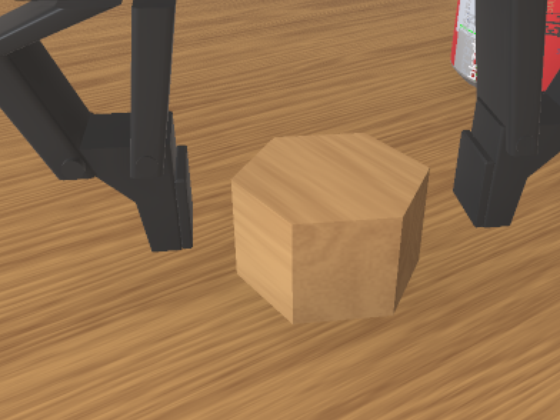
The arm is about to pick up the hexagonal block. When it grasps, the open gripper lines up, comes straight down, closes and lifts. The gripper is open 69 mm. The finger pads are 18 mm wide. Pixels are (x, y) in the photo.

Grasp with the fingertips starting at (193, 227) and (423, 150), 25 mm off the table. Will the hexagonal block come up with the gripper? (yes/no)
yes
